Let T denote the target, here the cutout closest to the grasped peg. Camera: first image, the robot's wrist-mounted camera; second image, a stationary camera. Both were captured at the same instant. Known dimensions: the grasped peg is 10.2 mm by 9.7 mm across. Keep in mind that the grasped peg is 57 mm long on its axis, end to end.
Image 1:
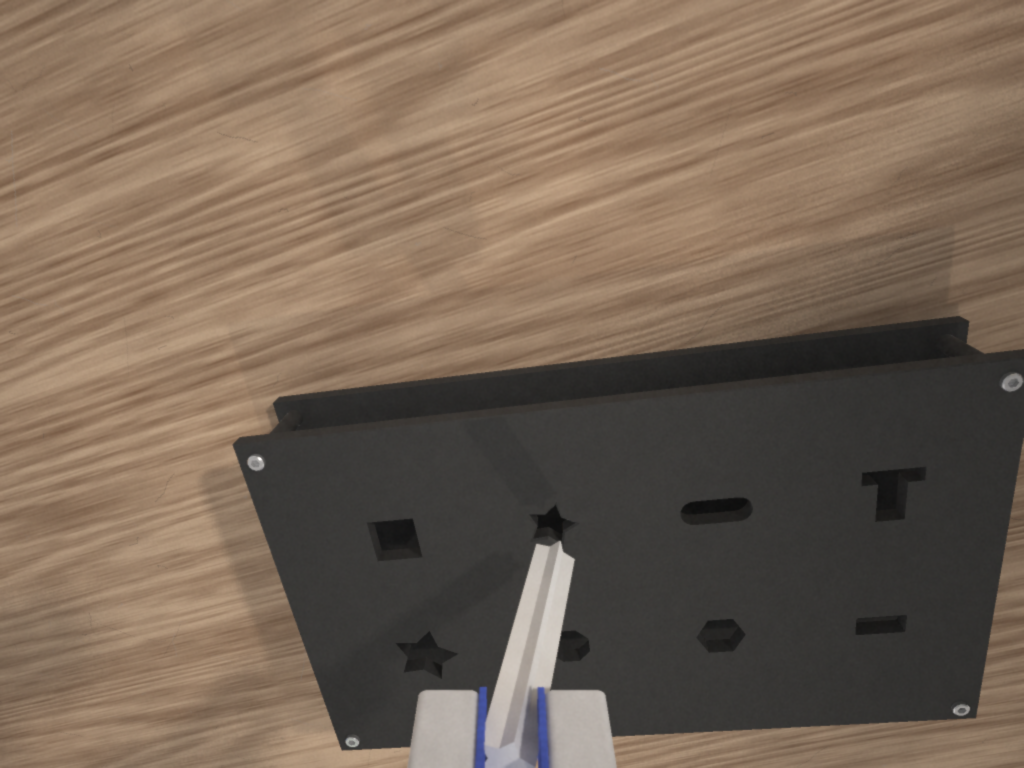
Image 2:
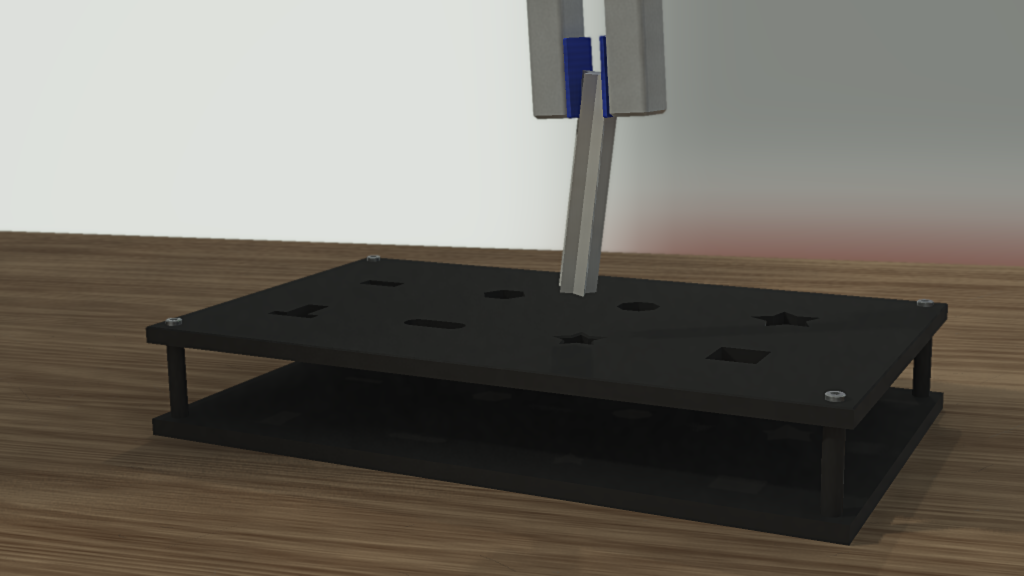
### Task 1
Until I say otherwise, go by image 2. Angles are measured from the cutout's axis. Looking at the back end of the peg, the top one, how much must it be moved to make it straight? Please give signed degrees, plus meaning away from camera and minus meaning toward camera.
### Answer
+5°

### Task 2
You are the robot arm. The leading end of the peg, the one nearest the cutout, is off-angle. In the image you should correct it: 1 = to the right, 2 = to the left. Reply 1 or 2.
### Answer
1

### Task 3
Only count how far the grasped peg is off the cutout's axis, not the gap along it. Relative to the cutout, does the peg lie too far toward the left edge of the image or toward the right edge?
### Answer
It lies too far toward the left edge.

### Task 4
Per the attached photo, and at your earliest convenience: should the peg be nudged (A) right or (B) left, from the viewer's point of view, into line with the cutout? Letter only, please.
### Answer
A
